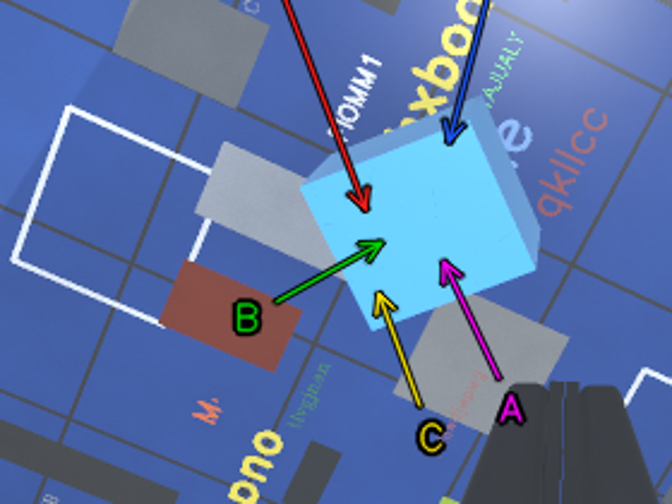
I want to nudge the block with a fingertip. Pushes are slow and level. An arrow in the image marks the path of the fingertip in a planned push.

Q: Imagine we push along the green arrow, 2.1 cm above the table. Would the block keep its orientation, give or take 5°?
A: Yes.
